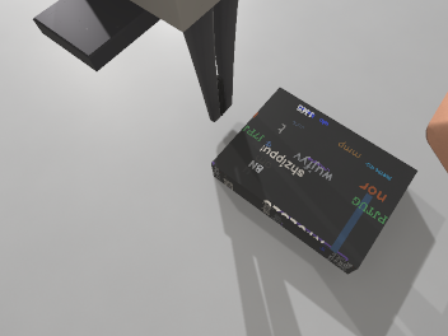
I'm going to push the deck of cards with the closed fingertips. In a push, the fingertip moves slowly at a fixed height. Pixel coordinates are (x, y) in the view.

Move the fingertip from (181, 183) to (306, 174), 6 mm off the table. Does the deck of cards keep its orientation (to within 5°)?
No.
